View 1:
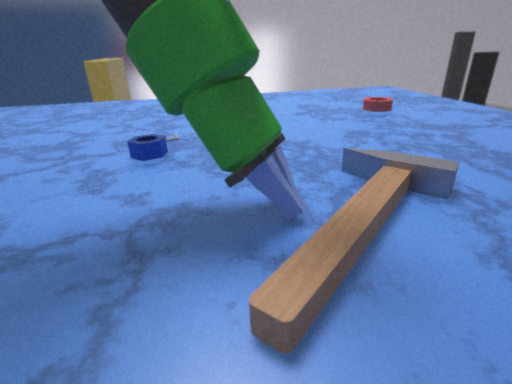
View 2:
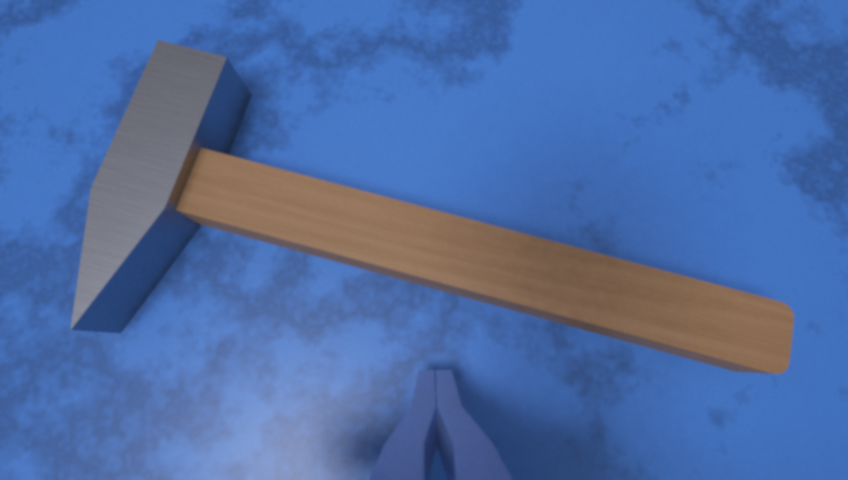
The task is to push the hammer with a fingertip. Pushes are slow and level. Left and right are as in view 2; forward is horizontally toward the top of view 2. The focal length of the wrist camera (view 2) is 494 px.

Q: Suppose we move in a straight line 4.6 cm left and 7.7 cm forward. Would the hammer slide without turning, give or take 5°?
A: No
